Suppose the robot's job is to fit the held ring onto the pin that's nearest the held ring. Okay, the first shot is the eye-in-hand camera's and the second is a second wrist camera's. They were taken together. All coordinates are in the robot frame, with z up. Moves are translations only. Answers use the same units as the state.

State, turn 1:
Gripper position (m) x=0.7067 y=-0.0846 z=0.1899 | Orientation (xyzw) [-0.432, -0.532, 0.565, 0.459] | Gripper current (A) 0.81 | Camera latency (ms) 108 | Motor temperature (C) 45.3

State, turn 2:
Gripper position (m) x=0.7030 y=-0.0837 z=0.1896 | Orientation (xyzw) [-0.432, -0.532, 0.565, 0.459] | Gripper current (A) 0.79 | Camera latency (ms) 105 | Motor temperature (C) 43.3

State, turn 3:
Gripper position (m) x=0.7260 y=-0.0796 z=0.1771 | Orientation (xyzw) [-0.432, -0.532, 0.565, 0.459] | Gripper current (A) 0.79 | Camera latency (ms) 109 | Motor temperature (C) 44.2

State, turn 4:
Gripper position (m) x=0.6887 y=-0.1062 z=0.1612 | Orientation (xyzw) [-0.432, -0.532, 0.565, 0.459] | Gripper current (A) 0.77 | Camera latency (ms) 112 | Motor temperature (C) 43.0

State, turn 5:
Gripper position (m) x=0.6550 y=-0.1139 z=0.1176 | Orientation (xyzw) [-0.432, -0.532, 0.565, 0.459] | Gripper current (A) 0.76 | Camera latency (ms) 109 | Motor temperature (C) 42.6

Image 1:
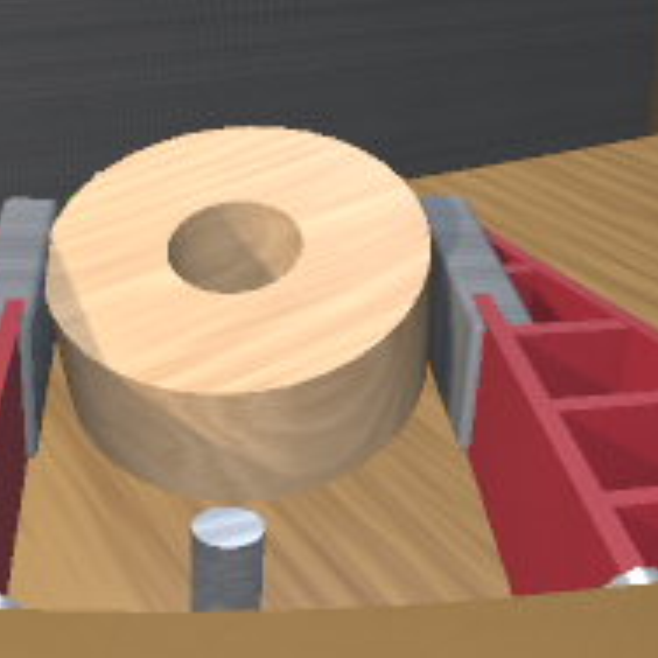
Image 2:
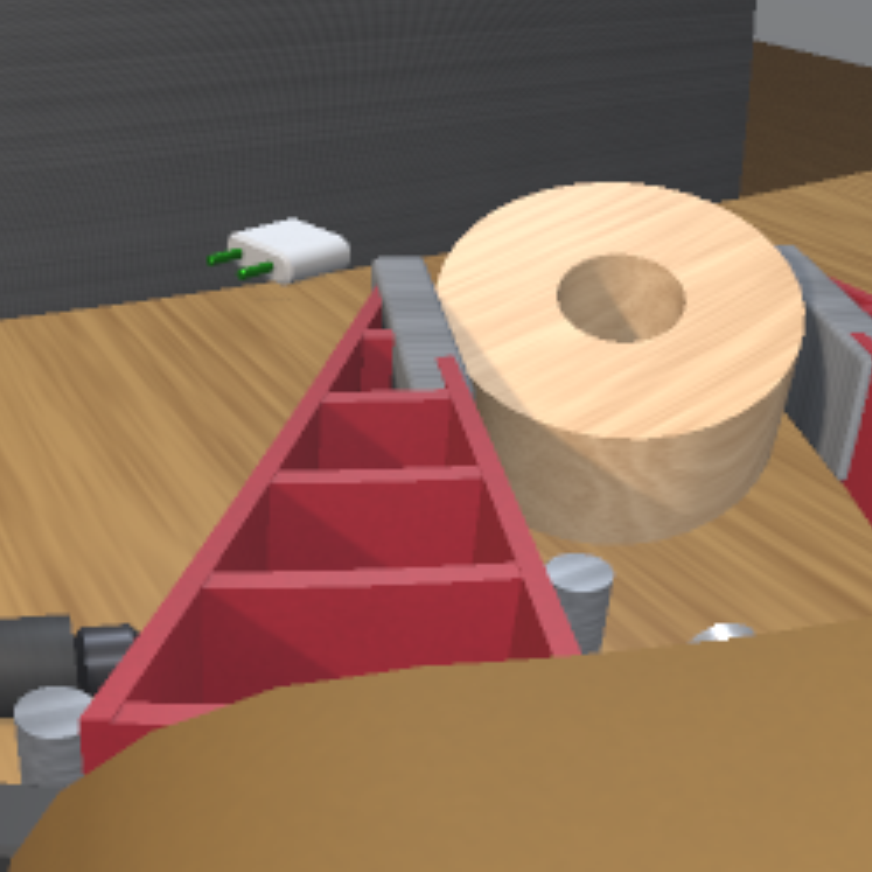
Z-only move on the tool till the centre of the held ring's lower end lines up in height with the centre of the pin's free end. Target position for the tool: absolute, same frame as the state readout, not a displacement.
x=0.6550 y=-0.1139 z=0.0972

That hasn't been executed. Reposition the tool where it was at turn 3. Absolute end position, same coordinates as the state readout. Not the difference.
x=0.7260 y=-0.0796 z=0.1771
